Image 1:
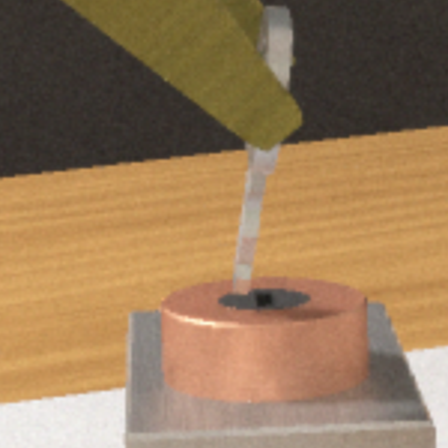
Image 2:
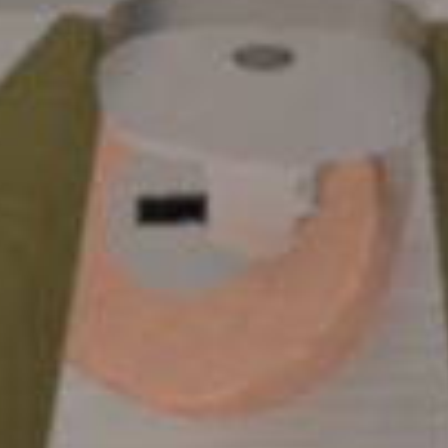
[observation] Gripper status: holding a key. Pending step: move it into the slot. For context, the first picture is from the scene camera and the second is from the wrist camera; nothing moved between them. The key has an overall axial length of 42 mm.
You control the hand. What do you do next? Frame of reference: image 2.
Tilt the key's rear end 12° left and 9° down in the image, pivoting on its tip. Shift the key 7 mm left and 4 mm up in the image. Then slide it straight in.
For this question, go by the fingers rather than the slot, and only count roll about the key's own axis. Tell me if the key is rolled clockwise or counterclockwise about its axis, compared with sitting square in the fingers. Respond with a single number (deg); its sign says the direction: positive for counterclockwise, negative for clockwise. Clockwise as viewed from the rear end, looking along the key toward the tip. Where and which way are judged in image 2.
0
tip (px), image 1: [240, 290]
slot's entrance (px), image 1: [264, 299]
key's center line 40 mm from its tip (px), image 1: [277, 28]
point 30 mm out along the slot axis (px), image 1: [256, 98]
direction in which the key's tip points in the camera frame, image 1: [-0.20, 0.86, 0.47]
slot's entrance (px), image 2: [186, 209]
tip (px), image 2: [262, 243]
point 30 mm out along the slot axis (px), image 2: [78, 118]
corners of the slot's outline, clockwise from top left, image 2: [136, 195], [236, 190], [236, 222], [135, 227]
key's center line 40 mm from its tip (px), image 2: [264, 16]
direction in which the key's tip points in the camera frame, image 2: [-0.04, 0.48, 0.88]
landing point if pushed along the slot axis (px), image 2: [270, 250]
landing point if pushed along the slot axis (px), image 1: [241, 311]
